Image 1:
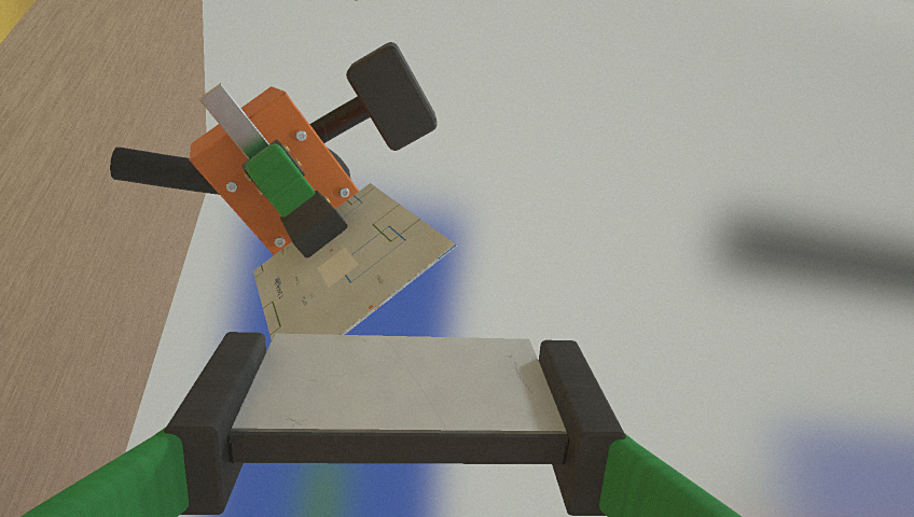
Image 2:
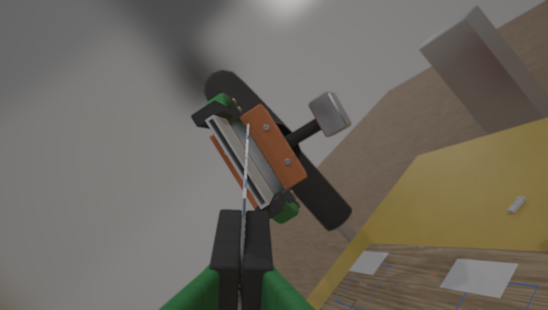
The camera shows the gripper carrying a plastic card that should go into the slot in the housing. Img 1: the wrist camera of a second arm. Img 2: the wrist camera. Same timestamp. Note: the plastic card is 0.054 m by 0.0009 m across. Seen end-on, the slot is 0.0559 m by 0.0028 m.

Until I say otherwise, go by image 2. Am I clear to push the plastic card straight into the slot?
Not yet. Tilt the plastic card's back end 7° left and 17° toward the top of the picture, pivoting on its tip. Twist it 36° counterclockwise, as seen from its back end. Move the plastic card 7.0 mm left and 5.5 mm toward the top of the picture. Then slide it straight in.
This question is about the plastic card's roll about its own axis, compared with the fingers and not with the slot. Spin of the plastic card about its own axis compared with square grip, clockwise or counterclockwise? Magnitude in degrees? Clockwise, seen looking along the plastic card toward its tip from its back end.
0°
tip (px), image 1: [371, 311]
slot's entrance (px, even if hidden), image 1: [404, 347]
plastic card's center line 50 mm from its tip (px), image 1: [332, 254]
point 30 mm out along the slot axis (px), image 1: [405, 295]
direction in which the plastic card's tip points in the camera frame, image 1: [0.38, 0.29, -0.88]
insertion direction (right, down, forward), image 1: [0.07, 0.34, -0.94]
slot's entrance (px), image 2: [237, 162]
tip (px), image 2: [246, 173]
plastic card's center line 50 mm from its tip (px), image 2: [243, 221]
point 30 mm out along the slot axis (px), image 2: [226, 165]
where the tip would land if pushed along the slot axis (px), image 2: [249, 171]
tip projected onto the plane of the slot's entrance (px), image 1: [368, 335]
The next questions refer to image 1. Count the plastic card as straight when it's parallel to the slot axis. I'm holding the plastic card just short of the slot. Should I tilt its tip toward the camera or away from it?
Away from the camera.
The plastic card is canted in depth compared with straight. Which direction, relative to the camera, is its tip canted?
Toward the camera
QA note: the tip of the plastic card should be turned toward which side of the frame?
Left
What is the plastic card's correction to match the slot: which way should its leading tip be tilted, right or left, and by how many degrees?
Left, 18 degrees
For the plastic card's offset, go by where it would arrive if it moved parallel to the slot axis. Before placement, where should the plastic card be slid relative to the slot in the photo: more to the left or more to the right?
It should be slid more to the right.
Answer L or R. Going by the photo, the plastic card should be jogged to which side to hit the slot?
R
